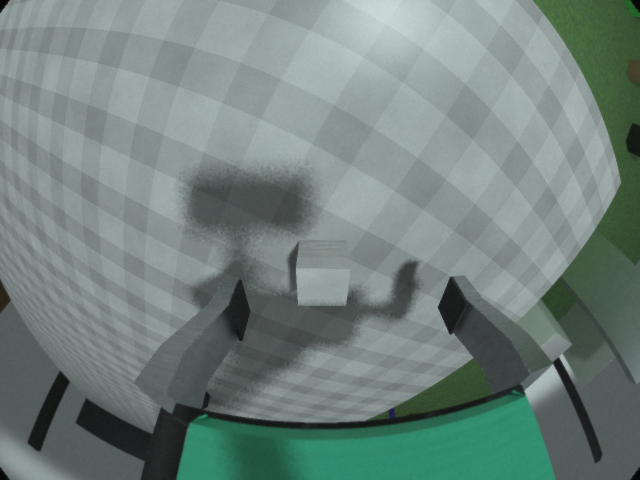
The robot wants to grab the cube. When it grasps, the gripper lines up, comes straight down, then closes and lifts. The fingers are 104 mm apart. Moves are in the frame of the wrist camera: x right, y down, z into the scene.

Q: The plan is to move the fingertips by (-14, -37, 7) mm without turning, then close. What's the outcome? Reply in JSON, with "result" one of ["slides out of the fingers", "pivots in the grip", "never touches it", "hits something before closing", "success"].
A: {"result": "never touches it"}

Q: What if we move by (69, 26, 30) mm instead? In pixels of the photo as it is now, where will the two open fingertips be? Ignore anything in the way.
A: (369, 324) and (496, 310)

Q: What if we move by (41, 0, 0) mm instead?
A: (326, 297) and (497, 287)

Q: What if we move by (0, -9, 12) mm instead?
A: (251, 276) and (435, 274)
